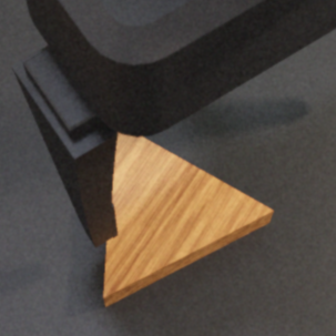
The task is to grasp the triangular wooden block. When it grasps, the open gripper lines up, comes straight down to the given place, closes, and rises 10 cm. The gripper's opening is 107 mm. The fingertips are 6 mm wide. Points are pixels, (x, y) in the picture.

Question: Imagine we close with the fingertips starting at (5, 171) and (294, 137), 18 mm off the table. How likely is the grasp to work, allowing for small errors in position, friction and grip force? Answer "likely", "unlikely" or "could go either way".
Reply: unlikely
